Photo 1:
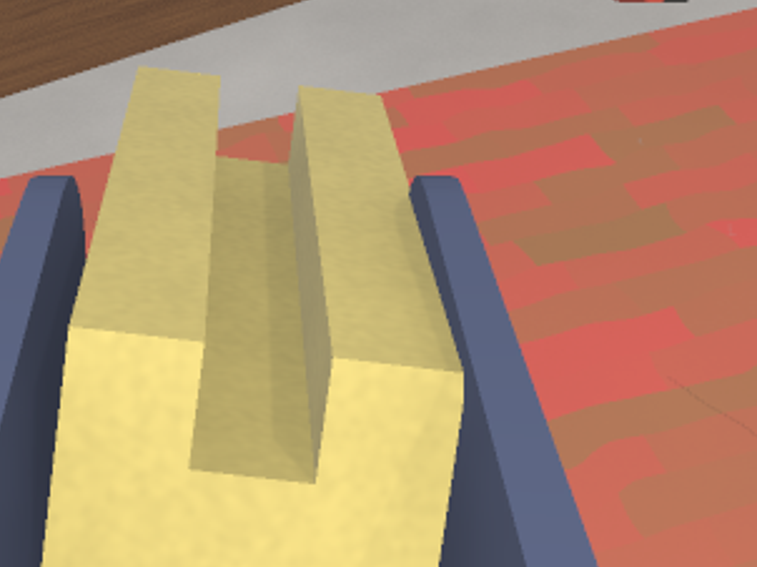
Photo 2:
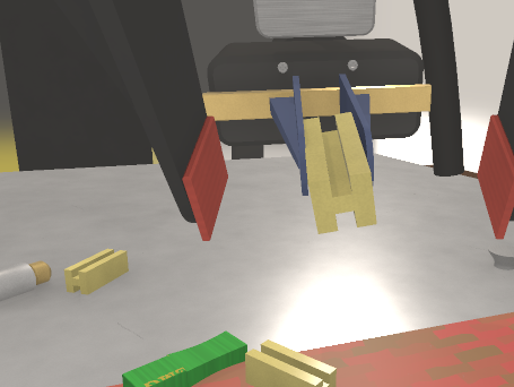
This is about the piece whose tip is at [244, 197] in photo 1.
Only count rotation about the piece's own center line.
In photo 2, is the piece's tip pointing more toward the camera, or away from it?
toward
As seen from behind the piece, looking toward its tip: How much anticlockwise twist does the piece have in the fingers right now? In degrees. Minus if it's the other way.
-7
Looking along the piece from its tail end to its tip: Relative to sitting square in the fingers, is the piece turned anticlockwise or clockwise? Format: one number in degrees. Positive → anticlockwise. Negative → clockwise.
-7
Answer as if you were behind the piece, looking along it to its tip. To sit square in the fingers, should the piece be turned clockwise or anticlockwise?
anticlockwise
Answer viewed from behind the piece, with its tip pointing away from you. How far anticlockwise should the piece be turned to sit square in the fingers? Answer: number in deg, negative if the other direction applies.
7
